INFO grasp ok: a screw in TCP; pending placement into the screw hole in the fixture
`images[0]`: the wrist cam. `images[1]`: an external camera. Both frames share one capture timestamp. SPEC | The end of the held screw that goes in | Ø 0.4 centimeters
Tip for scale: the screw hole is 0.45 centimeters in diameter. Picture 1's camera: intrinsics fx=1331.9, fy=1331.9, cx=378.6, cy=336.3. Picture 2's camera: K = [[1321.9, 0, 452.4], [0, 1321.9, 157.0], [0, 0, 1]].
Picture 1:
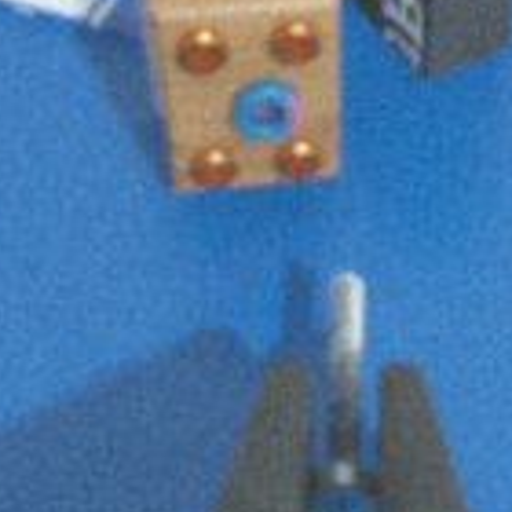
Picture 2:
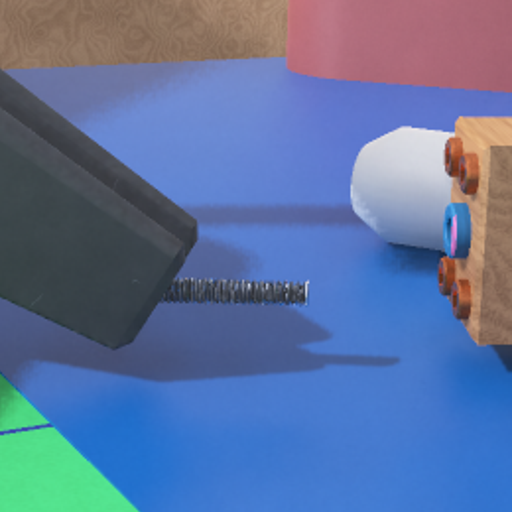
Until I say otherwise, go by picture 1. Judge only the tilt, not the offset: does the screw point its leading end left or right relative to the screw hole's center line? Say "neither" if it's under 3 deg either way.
right
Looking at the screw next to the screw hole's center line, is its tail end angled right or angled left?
left
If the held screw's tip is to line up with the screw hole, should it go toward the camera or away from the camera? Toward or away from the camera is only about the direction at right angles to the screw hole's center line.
toward
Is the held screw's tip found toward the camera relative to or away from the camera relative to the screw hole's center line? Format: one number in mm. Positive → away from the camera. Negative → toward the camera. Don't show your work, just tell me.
9
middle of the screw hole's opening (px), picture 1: [268, 118]
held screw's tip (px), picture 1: [347, 284]
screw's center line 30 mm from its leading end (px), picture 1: [343, 500]
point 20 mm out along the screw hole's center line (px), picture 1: [288, 235]
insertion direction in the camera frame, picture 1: [-0.17, -0.79, 0.59]
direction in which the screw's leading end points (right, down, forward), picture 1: [0.00, -0.81, 0.59]
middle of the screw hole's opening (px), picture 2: [448, 230]
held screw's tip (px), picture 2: [308, 293]
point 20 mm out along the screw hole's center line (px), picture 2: [319, 230]
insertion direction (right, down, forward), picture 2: [0.98, 0.01, 0.21]
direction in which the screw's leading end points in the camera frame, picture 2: [1.00, 0.03, 0.04]
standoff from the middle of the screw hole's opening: 22 mm
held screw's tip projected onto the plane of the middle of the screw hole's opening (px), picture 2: [454, 292]
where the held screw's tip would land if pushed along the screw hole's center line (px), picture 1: [321, 156]
